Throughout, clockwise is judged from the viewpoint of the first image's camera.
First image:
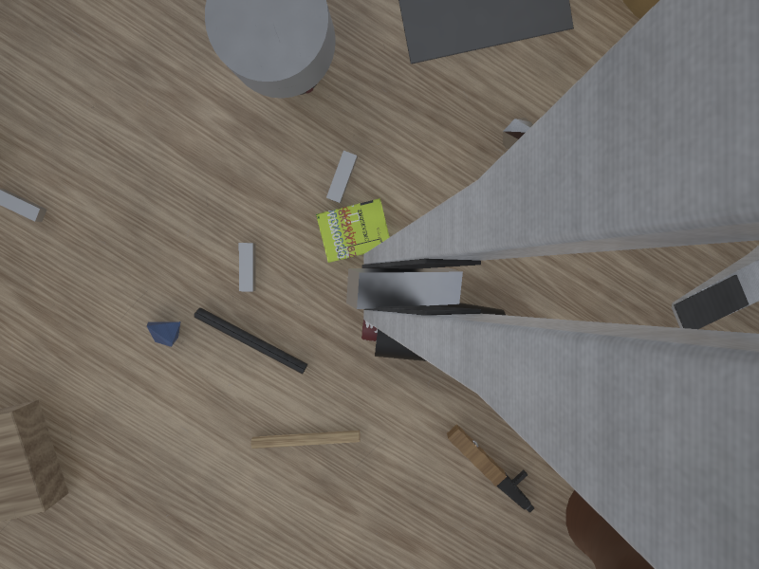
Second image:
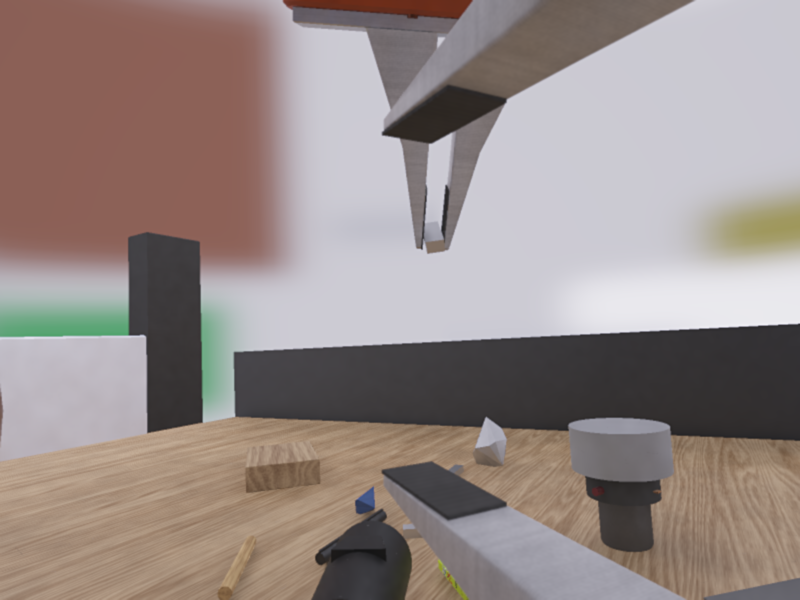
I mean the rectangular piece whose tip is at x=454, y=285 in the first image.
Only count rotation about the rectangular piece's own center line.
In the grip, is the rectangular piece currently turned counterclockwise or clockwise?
Clockwise
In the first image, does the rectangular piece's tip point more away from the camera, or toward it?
Away
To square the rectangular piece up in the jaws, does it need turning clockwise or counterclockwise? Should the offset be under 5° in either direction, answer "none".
Counterclockwise
